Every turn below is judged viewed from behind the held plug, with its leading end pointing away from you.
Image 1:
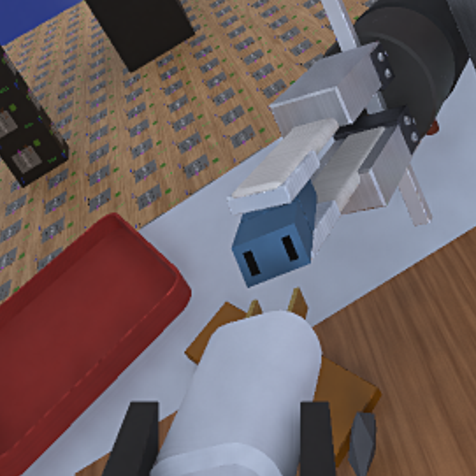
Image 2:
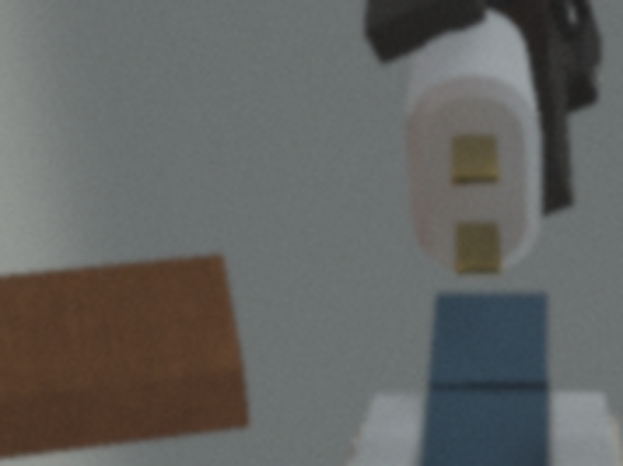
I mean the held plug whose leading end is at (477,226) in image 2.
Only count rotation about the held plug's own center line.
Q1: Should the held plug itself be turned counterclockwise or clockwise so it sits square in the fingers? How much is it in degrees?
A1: 24° clockwise
